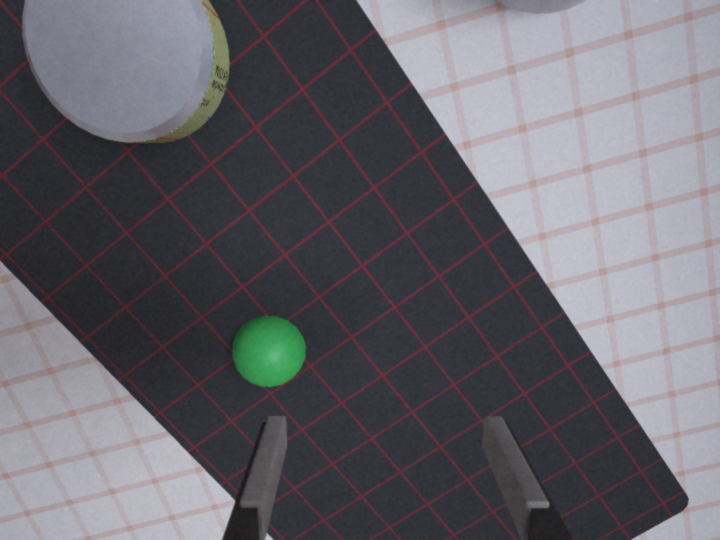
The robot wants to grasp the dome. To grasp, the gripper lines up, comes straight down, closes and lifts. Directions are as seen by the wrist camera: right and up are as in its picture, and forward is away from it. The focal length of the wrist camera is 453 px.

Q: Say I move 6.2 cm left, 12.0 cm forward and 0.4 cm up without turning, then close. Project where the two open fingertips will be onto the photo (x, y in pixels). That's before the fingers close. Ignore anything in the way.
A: (215, 353) and (324, 353)

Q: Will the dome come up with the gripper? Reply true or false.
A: true

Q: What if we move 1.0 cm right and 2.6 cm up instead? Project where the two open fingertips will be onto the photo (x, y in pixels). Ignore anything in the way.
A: (316, 353) and (512, 353)

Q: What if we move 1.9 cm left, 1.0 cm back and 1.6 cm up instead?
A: (218, 392) and (428, 393)

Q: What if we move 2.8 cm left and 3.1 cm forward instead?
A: (230, 403) and (392, 404)

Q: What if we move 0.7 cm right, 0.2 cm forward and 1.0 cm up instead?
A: (307, 398) and (501, 398)

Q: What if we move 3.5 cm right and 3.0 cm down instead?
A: (391, 521) and (587, 521)

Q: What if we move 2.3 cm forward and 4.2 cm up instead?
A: (296, 299) and (466, 300)

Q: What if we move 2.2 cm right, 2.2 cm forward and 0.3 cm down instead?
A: (354, 418) and (524, 418)

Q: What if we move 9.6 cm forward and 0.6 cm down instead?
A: (315, 379) and (434, 379)
